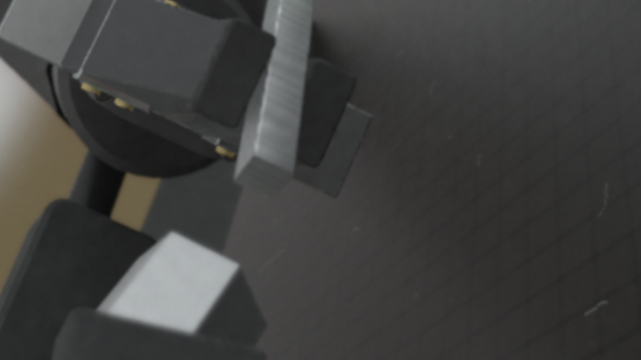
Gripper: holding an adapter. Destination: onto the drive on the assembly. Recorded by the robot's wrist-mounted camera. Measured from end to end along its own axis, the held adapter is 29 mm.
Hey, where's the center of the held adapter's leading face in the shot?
x=202, y=289
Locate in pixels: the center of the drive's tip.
x=263, y=177
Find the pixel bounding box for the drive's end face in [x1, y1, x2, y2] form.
[232, 154, 295, 200]
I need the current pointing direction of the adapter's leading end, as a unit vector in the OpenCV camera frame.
[0.48, -0.47, 0.74]
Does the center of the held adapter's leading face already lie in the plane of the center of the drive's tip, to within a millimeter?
no
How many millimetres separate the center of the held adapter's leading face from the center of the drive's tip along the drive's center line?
26.7 mm
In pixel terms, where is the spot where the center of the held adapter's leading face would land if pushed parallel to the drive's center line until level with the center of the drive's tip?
x=236, y=117
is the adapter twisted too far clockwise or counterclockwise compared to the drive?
counterclockwise
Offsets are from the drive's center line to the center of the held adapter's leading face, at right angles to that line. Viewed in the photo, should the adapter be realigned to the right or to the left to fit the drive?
Right
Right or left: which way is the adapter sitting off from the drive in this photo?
left
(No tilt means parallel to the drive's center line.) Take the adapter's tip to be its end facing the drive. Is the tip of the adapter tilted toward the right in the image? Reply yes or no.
yes
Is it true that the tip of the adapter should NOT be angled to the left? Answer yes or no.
no
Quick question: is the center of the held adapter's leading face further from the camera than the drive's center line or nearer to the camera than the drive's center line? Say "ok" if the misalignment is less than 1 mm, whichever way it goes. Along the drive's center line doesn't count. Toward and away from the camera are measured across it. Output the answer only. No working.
nearer
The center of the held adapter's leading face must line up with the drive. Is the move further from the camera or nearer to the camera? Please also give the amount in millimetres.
further, 10.3 mm
